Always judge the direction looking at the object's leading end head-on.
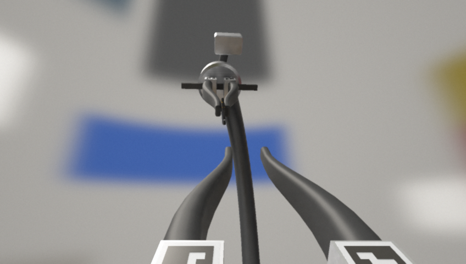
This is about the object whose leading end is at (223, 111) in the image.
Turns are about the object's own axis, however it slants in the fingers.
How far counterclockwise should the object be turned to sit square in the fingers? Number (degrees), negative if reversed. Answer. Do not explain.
-4.9

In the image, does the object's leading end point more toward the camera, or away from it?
toward
